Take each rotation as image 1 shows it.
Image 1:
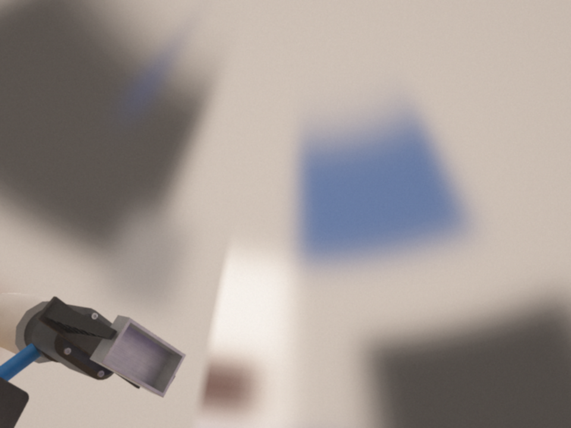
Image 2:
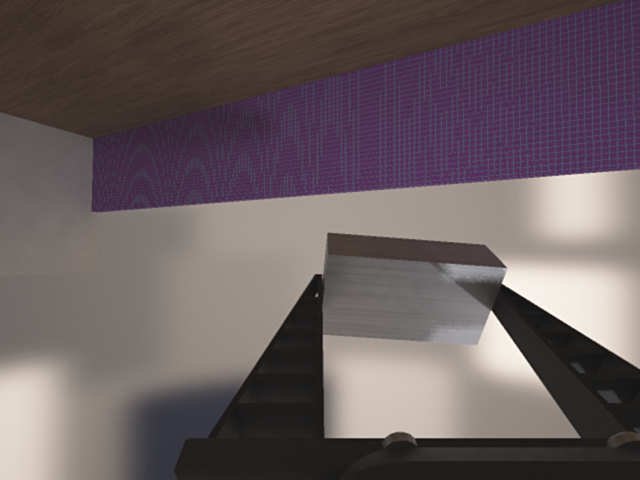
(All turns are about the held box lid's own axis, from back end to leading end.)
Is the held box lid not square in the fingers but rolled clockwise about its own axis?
No

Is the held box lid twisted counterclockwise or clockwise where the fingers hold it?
Counterclockwise
